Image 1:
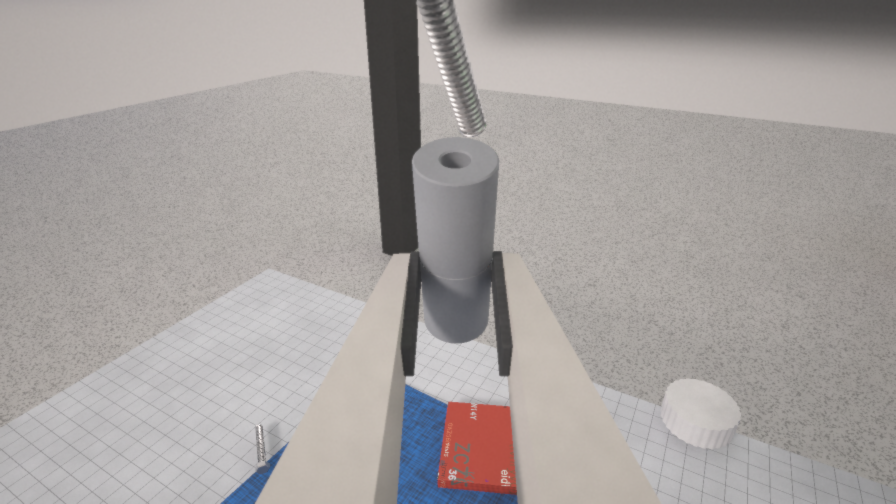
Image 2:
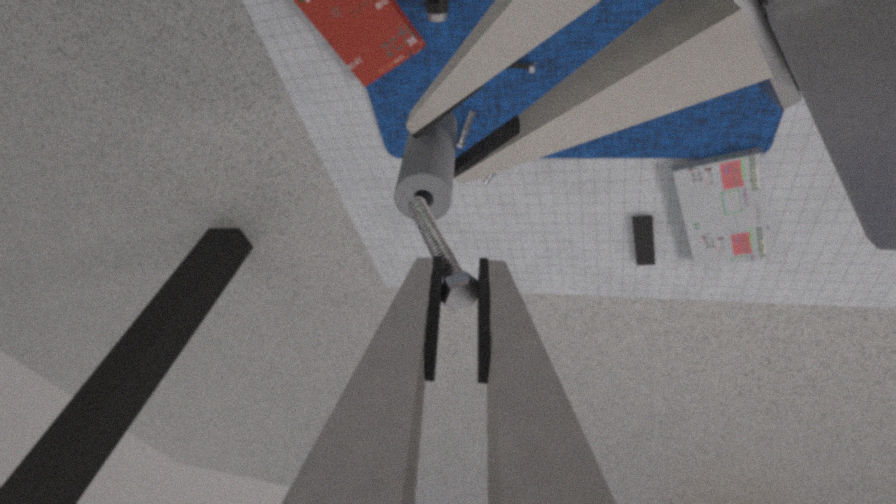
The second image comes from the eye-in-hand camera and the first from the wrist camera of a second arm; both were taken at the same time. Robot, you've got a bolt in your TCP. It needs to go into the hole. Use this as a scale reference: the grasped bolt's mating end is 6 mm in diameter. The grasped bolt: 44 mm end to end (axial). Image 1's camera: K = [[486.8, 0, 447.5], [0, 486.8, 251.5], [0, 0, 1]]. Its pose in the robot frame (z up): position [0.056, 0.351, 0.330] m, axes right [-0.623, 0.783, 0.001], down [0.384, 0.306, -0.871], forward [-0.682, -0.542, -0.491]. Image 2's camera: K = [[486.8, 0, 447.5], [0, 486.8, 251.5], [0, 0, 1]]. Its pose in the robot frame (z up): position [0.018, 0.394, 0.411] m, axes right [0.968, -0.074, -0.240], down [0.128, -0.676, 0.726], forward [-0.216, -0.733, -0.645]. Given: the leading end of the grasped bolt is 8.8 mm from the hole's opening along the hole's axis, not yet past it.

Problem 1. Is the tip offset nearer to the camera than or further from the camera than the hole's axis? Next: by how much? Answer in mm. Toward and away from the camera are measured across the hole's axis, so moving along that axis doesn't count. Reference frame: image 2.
nearer, 4 mm
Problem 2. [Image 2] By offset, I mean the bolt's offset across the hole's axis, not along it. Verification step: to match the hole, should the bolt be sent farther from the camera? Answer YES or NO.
YES
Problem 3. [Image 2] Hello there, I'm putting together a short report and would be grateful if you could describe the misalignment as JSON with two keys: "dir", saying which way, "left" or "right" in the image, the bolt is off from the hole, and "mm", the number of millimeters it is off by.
{"dir": "left", "mm": 2}
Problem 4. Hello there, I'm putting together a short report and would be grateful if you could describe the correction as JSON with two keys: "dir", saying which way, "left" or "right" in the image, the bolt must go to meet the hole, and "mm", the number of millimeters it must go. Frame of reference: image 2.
{"dir": "right", "mm": 2}
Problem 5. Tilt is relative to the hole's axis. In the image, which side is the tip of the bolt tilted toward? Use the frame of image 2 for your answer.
Left
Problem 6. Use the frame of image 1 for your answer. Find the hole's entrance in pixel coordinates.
(455, 158)
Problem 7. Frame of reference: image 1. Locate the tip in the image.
(472, 127)
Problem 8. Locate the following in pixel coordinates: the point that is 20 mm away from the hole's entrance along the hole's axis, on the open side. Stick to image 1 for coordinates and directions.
(455, 71)
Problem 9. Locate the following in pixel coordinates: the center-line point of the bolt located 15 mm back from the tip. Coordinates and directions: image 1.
(455, 69)
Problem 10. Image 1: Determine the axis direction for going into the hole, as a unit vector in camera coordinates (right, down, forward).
[0.01, 0.72, 0.69]
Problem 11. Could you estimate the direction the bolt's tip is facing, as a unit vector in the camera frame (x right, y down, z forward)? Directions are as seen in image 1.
[0.25, 0.49, 0.83]
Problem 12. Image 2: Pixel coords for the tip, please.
(416, 203)
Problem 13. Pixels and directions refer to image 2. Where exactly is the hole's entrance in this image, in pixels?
(422, 199)
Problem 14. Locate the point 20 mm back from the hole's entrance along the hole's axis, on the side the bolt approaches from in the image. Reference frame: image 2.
(417, 235)
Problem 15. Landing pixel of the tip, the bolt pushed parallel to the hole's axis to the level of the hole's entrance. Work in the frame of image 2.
(419, 189)
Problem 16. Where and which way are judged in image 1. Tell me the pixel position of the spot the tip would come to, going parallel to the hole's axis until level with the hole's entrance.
(472, 163)
